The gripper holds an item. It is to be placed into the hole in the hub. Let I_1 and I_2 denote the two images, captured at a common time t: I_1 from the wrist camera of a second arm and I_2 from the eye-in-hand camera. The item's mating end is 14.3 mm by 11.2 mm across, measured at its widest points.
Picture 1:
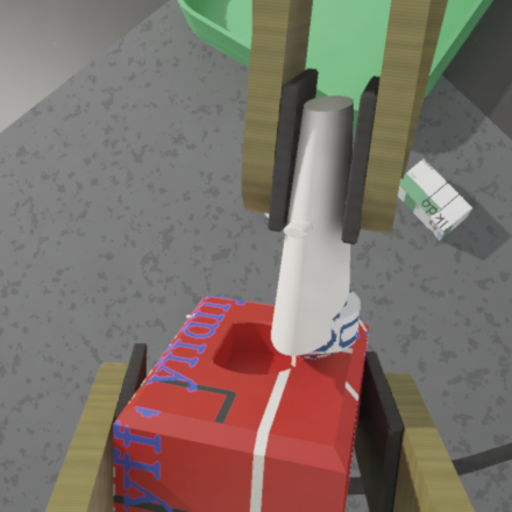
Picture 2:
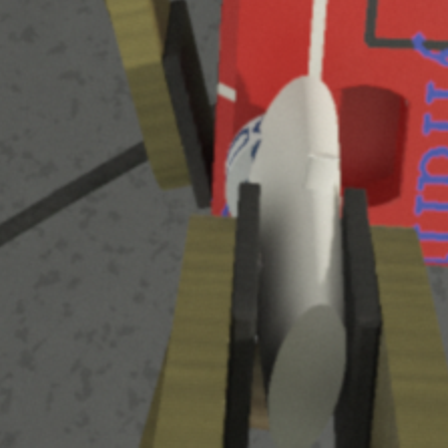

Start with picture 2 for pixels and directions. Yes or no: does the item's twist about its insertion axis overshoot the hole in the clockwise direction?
Yes
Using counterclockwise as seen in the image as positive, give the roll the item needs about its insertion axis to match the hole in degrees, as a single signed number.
8
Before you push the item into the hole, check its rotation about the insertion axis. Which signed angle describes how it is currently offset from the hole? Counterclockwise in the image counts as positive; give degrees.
-8°
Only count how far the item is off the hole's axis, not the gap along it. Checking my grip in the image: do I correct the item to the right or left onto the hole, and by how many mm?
Right, 8.8 mm
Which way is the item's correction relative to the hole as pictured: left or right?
Right
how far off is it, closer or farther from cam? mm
closer, 1.7 mm
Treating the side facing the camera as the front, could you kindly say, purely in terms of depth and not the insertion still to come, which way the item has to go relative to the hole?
Toward the back
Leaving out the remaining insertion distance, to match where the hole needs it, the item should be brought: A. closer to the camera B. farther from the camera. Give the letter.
B
